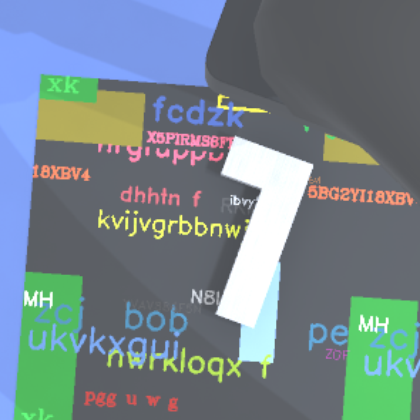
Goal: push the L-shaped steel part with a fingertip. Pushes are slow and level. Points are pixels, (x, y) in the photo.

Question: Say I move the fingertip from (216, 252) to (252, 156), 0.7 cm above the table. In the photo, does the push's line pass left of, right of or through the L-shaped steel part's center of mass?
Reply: Left of it

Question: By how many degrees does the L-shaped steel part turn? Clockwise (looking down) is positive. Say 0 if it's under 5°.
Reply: 9
